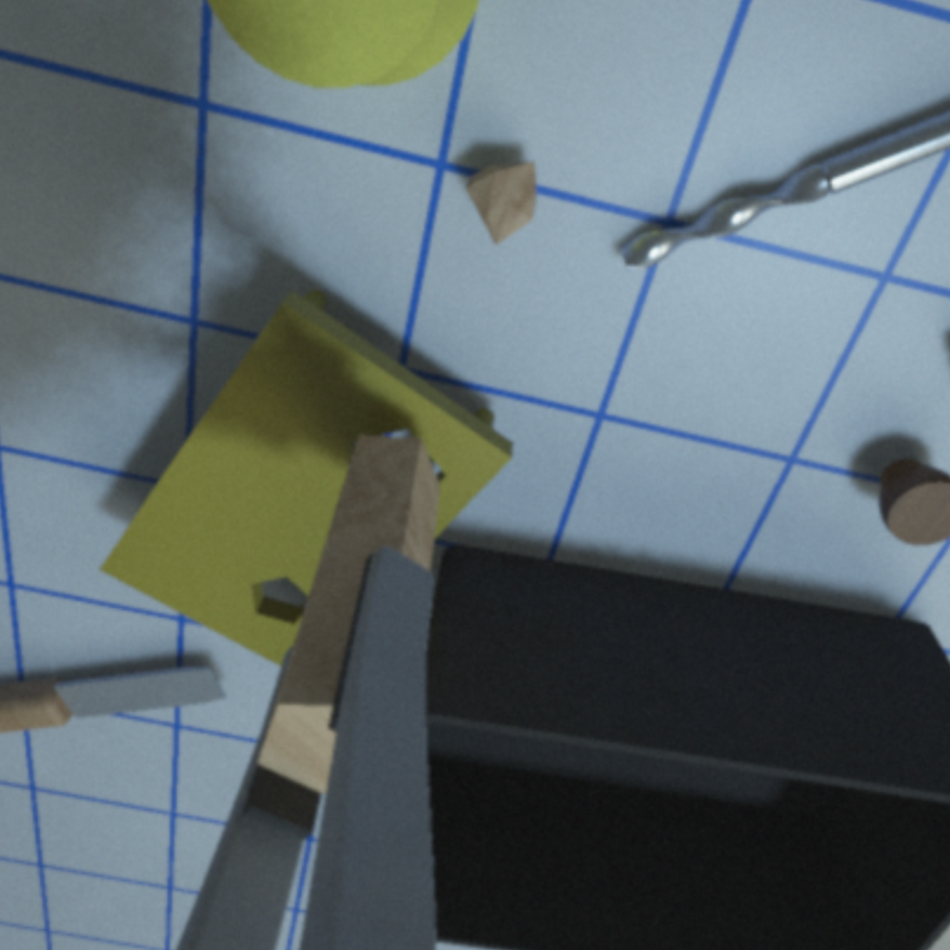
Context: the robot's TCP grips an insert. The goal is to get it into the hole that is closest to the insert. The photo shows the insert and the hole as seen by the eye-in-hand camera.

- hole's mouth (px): (392, 472)
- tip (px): (391, 471)
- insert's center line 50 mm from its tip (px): (354, 642)
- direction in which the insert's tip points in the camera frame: [0.00, -0.49, 0.87]
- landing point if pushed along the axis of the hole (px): (396, 453)
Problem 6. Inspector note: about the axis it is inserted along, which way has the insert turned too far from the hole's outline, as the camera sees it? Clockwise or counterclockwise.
clockwise
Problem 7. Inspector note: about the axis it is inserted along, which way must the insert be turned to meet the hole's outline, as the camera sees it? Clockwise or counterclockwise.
counterclockwise
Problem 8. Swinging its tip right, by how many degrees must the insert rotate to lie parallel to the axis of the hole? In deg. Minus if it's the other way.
3
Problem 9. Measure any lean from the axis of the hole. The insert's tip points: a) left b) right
a
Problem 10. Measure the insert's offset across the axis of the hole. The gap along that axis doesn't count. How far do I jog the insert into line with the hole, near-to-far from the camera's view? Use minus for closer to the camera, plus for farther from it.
+5.6 mm
